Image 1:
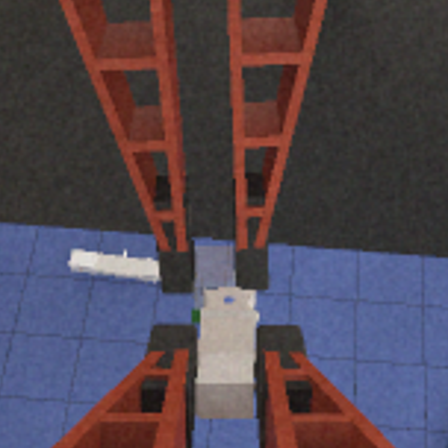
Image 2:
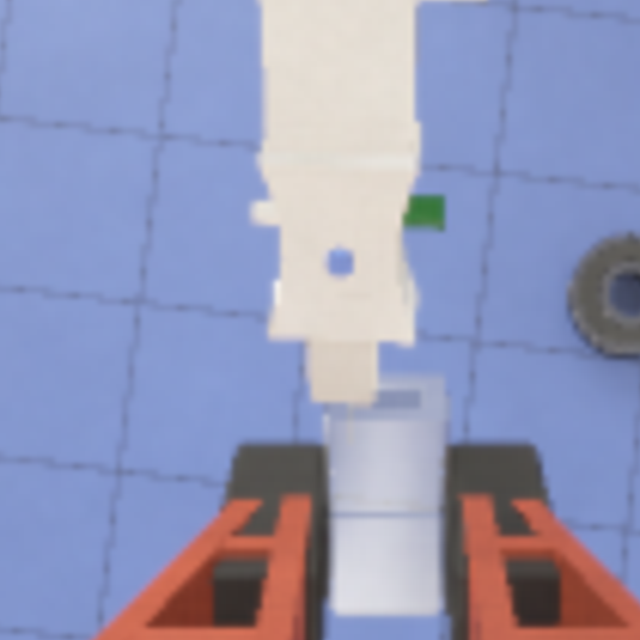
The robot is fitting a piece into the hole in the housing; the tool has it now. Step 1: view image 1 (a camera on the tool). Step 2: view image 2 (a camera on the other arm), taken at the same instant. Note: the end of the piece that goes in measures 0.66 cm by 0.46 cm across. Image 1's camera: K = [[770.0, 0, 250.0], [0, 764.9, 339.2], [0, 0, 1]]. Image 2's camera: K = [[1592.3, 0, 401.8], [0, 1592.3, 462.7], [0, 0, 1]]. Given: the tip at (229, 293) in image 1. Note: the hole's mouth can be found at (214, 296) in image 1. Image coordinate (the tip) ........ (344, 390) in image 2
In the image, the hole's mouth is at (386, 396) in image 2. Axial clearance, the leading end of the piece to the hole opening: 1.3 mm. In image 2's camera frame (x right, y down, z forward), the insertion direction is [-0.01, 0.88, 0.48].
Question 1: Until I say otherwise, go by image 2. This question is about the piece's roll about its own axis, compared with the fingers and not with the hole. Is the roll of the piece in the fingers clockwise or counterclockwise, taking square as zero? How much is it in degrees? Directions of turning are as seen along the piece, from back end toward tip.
Hard to tell from this view: probably between 14.0 deg clockwise and 21.0 deg counterclockwise. I'd look again from closer, or from another side.
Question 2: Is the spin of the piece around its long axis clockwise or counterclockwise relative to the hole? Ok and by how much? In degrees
Unclear from this view: probably between 13.0 deg clockwise and 22.0 deg counterclockwise. A closer look or another angle would help.
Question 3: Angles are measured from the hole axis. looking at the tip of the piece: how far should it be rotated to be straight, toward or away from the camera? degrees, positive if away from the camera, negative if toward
-13.4°
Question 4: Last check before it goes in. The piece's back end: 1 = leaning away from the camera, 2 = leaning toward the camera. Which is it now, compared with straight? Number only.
2
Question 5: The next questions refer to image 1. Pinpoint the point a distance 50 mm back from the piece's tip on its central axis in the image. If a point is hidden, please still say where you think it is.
(226, 354)
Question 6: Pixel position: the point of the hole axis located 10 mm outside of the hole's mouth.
(214, 313)
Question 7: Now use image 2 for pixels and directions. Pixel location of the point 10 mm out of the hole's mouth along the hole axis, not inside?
(386, 306)
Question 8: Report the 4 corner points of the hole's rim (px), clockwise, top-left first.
(352, 385), (420, 385), (421, 407), (351, 407)
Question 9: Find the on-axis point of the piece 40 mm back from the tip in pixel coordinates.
(340, 25)
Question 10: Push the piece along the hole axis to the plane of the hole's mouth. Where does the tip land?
(344, 402)
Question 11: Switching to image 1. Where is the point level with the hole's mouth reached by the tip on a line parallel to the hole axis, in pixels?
(229, 291)
